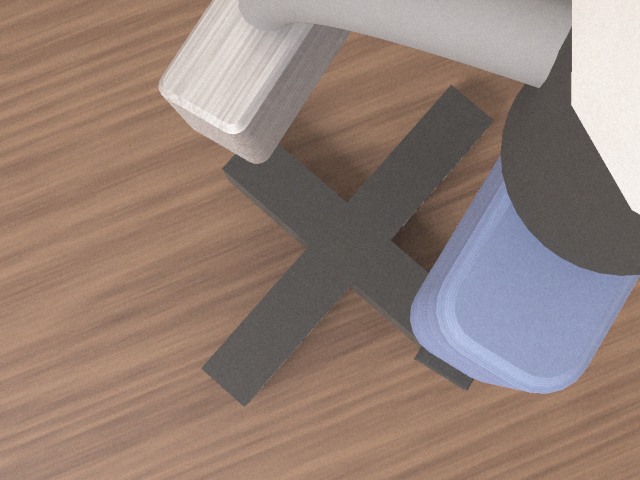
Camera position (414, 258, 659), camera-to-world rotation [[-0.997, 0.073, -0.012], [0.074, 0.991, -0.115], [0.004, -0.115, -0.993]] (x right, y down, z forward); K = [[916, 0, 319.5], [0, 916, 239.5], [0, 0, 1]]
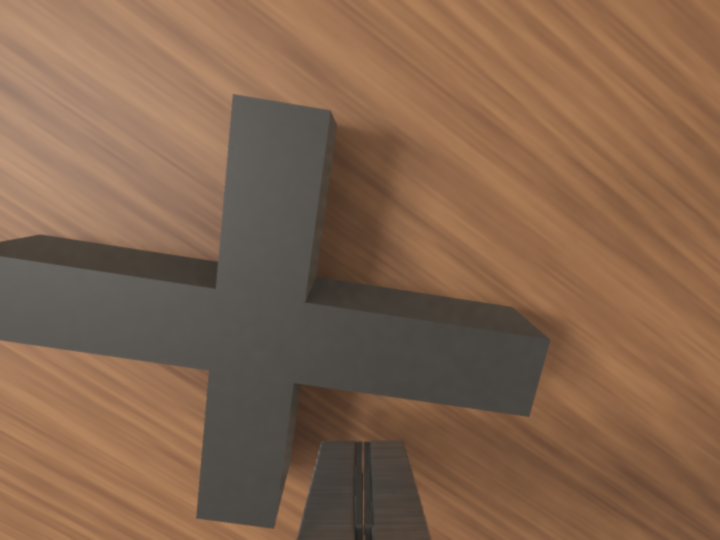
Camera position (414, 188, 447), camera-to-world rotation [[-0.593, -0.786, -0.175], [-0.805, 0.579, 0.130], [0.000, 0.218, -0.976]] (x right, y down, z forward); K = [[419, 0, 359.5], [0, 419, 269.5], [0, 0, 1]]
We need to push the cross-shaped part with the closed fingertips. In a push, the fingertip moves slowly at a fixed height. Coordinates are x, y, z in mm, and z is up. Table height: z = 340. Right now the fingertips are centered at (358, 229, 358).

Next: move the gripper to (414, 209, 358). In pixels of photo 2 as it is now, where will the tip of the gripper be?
(282, 236)

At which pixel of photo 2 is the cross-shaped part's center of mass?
(267, 319)

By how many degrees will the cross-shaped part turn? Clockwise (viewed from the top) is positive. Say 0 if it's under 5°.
-24
